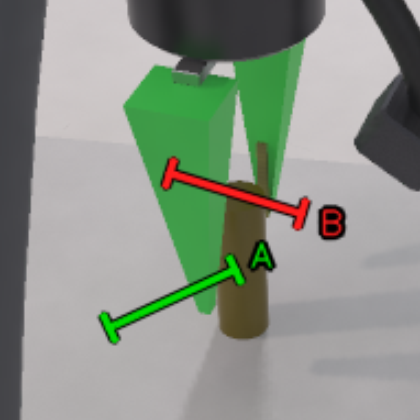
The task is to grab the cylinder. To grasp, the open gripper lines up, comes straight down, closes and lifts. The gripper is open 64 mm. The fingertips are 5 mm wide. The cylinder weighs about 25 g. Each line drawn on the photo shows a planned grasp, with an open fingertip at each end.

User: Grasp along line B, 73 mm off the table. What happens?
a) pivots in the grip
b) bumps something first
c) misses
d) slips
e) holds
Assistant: c
